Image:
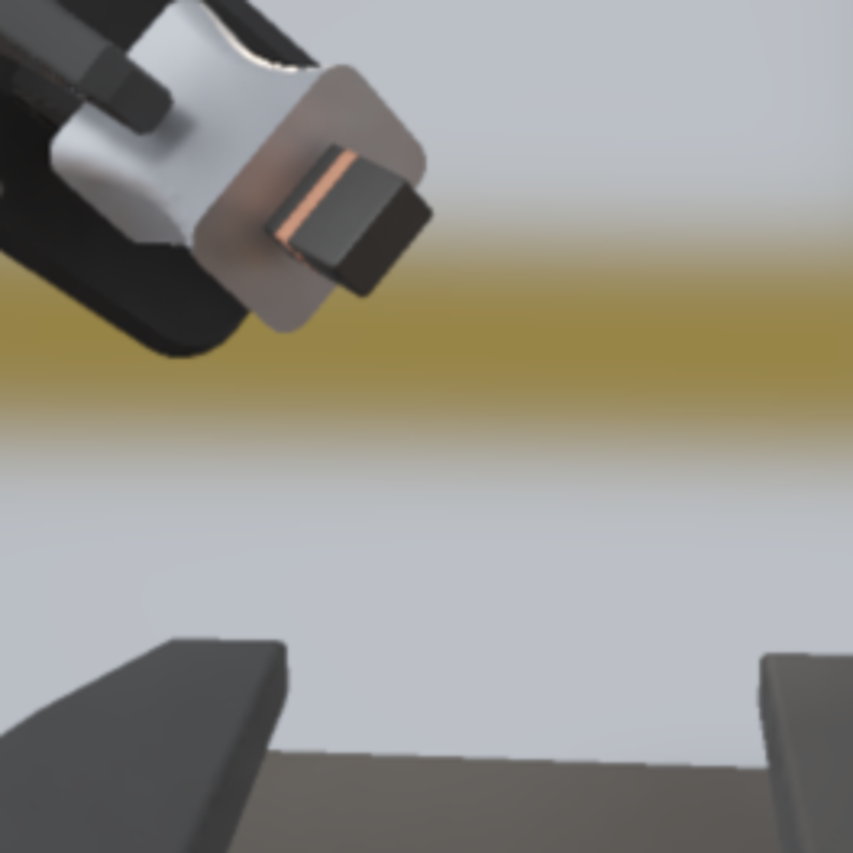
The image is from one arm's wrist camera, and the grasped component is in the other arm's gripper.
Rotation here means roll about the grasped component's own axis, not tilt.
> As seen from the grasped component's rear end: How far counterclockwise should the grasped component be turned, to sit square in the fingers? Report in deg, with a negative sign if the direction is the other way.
-5
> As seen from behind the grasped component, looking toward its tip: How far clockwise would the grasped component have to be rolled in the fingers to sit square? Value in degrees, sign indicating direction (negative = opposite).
5
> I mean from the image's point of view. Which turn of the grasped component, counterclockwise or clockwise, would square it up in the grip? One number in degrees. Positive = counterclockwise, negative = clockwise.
5
